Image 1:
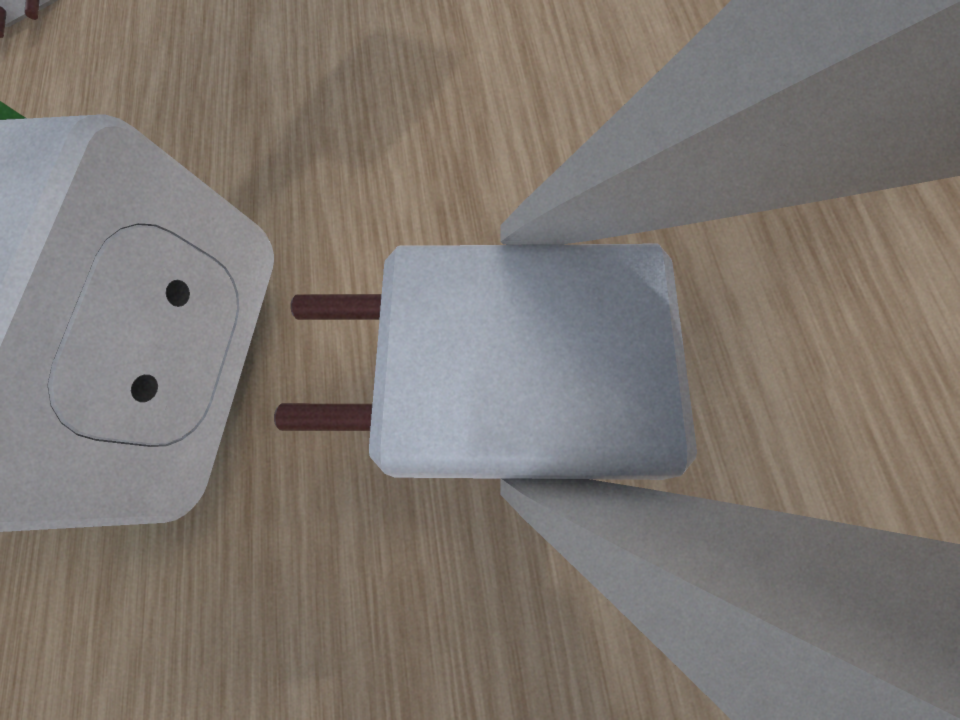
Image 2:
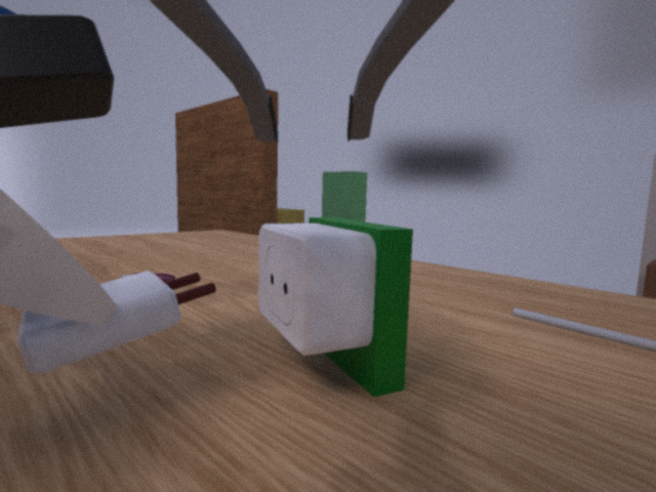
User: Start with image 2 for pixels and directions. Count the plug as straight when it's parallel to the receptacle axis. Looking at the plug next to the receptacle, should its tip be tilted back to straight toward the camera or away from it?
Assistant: Its tip should be tilted back toward the camera.
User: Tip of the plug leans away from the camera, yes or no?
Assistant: Yes
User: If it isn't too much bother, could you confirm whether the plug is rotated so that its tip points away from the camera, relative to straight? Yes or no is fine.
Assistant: Yes
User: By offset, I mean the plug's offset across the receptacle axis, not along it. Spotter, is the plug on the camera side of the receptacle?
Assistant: No
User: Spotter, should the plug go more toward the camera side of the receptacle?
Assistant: Yes
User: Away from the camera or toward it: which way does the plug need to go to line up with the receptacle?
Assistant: toward
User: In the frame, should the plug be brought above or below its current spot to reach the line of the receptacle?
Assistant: Below
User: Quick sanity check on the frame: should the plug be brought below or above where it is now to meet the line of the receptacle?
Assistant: Below
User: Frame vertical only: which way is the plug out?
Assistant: Toward the top
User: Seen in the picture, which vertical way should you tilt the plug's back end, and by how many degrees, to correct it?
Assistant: Up, 14°
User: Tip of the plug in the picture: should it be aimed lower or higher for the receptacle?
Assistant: lower
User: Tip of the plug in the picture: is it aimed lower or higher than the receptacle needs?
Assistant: higher
